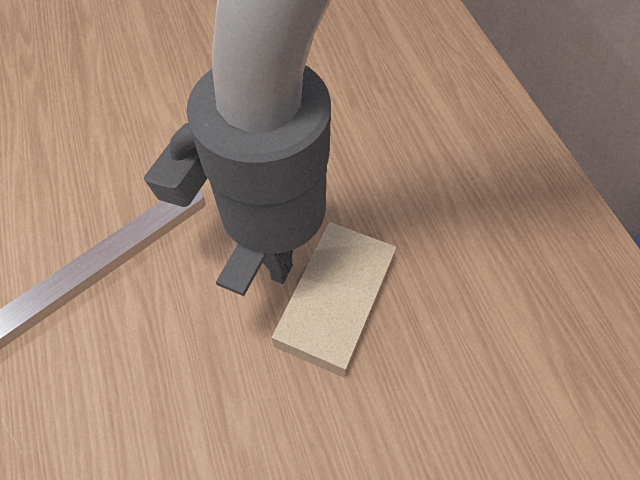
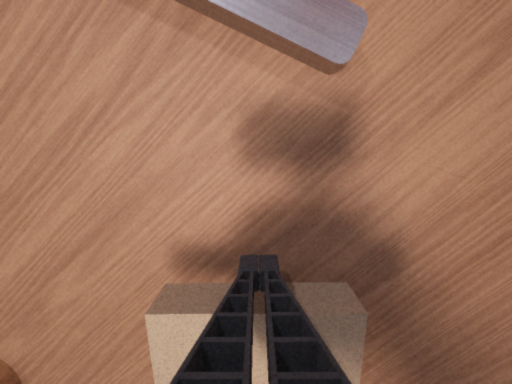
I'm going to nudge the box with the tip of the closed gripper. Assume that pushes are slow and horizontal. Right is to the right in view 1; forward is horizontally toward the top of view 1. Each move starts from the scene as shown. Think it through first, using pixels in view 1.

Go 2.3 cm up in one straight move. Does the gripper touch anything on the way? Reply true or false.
Path of the gripper's tip: (282, 272) to (280, 260)
Height above the table: 1.2 cm to 3.5 cm
Nothing is in the way.
Answer: false

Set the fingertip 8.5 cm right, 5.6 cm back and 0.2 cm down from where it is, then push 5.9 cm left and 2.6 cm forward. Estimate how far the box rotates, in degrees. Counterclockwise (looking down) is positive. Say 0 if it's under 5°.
Center of mass: (336, 296)
Path: (384, 336) to (311, 306)
Looking along the push, its line passes 1.5 cm left of the center of mass.
Pushing on the left turns it clockwise.
Answer: -24
